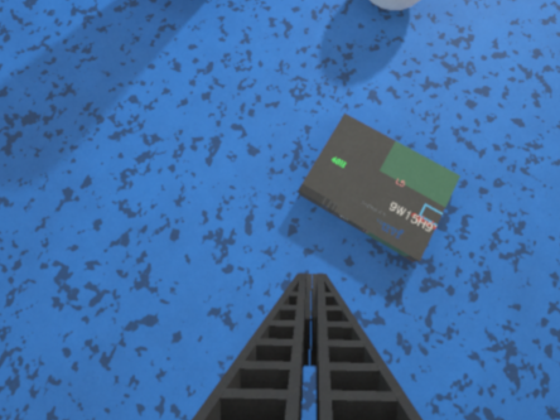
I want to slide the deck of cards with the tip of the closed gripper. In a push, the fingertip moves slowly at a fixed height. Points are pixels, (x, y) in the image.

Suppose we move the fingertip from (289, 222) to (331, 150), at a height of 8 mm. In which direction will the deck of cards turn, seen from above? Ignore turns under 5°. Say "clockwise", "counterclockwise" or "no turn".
clockwise
